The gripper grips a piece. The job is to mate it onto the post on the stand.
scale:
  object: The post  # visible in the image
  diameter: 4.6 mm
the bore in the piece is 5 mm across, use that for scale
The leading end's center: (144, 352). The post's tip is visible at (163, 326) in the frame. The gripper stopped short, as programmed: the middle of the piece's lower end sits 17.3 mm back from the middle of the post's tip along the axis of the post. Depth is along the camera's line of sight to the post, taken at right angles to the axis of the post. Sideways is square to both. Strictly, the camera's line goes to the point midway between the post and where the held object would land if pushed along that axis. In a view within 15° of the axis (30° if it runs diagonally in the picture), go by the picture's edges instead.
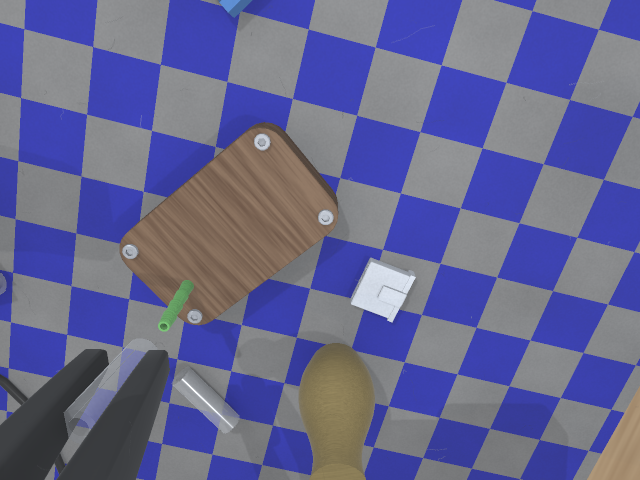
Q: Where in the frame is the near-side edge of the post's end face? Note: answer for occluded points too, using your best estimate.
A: (166, 322)
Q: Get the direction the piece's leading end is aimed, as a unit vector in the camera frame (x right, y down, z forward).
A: [0.17, -0.34, 0.92]
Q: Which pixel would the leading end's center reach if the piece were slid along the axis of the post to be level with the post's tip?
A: (163, 320)
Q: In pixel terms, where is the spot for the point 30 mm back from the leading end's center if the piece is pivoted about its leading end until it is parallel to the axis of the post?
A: (99, 428)
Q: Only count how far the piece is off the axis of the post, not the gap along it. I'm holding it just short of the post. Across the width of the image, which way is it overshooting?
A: To the left.
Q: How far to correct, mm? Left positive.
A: -1.0 mm
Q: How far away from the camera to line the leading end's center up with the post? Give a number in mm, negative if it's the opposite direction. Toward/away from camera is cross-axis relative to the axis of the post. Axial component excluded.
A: 1.7
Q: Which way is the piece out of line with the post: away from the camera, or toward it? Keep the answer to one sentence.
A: It is out of line toward the camera.
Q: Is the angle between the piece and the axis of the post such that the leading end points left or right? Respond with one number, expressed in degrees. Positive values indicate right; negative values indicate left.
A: 7
